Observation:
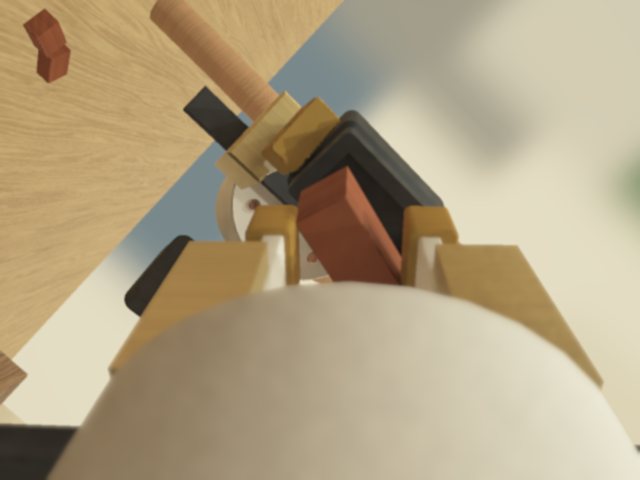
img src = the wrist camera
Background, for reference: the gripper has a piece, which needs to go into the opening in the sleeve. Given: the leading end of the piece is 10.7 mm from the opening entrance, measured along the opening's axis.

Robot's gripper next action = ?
Twist the piece 14.5° counterclockwise, as seen from its back end. Shift the piece 4.1 mm right. Then guide it straight in.
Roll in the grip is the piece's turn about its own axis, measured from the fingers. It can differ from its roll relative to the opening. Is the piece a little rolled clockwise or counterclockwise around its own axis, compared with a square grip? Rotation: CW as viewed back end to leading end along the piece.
counterclockwise
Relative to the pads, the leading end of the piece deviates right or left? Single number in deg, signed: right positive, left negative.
0.0
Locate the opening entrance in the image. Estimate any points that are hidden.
[368, 212]
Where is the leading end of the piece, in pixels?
[353, 225]
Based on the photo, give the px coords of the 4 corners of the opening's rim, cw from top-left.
[307, 191], [348, 152], [428, 233], [386, 267]
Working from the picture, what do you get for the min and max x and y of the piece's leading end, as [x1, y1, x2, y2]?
[303, 167, 400, 277]
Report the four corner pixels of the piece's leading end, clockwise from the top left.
[303, 191], [346, 167], [400, 258], [359, 277]
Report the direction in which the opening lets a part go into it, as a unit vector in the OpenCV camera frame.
[0.09, -0.43, 0.90]
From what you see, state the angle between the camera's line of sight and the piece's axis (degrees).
24.3
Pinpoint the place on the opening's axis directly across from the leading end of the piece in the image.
[368, 227]
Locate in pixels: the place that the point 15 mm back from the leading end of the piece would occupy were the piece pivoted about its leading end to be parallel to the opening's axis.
[351, 250]
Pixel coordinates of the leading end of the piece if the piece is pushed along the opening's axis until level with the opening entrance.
[354, 210]
